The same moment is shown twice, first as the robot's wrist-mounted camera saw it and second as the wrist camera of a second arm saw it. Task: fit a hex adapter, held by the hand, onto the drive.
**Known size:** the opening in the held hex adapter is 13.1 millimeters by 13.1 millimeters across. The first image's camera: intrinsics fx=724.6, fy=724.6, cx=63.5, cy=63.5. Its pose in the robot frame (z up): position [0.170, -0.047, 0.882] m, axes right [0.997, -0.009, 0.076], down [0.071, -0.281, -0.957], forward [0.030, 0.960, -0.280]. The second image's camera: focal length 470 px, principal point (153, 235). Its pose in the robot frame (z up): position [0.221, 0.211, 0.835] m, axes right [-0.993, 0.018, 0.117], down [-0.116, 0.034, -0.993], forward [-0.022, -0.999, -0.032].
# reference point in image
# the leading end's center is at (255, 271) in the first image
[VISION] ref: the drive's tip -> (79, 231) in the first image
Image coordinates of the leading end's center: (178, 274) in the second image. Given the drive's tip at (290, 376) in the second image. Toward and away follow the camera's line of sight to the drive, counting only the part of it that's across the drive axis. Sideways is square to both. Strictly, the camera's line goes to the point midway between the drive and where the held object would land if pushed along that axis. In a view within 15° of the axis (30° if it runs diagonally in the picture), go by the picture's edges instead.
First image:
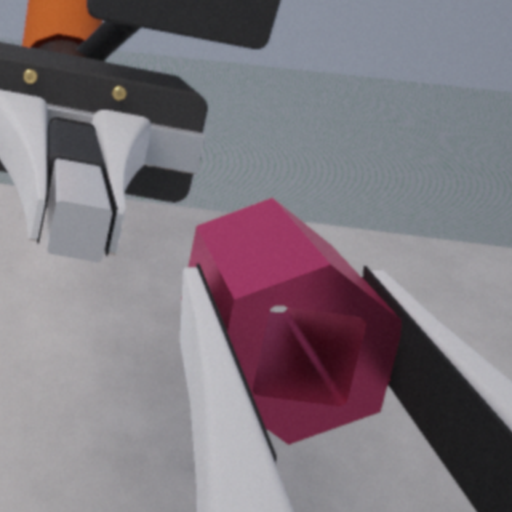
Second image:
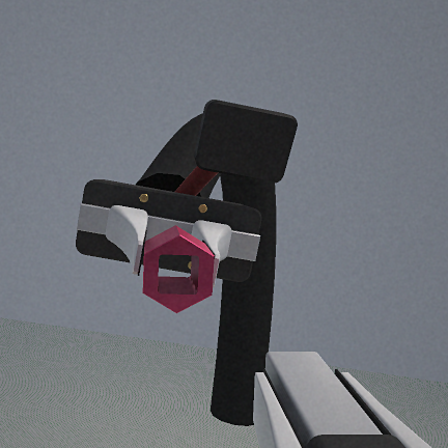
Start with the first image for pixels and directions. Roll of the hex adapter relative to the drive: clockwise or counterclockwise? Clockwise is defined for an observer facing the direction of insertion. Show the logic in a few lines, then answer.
Across its leading end, its midline runs from (188, 262) to (322, 281)
Matched to the drive, that would run from (188, 260) to (321, 283)
So it's rolled about 2° counterclockwise
So: counterclockwise
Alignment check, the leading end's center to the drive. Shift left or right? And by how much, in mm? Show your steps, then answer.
Leading end at (255, 271), drive at (79, 231)
Gap along the axis ≈ 42.2 mm
Pushed straight on, it lands at (202, 193)
Its miss has a component of 128.7 px right
Scale that way ≈ 4.46 px/mm
Offset = 128.7 / 4.46 = 28.9 mm
So: left, 28.9 mm
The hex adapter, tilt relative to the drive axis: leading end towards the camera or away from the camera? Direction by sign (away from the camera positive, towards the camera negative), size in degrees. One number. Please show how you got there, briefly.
Leading end at (255, 271)
20 mm back along its center line: (296, 337)
If it were straight, that would be at (296, 331)
The difference has a component of 5.4 px away from the camera
At about 6.71 px/mm, that's 5.4 / 6.71 = 0.8 mm
Its back end leans asin(0.8 / 20) = 2° that way, so its leading end points towards the camera
So: -2
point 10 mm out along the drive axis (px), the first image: (81, 248)
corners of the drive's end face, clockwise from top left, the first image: (56, 199), (112, 209), (101, 263), (46, 253)
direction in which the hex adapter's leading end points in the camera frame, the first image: [-0.03, -0.17, 0.98]
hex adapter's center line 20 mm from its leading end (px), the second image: (174, 262)
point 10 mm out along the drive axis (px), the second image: (280, 358)
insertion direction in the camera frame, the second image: [0.00, 0.18, -0.98]
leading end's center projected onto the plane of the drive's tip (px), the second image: (187, 322)
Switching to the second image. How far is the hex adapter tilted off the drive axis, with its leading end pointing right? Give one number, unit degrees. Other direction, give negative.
2
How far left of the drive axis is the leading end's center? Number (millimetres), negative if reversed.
17.7
